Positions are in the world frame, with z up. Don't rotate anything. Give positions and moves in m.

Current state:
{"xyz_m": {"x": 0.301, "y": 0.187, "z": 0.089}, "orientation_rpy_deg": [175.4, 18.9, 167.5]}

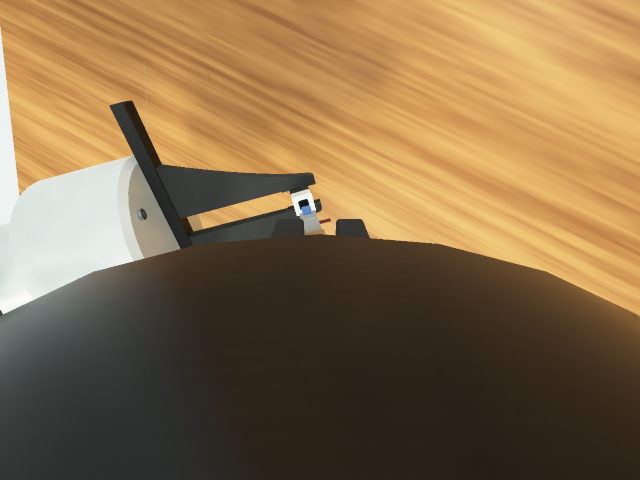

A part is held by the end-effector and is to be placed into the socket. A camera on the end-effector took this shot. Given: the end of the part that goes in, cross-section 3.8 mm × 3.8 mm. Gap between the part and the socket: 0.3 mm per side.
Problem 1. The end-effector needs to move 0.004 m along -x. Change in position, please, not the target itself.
{"x": -0.004, "y": 0.000, "z": 0.000}
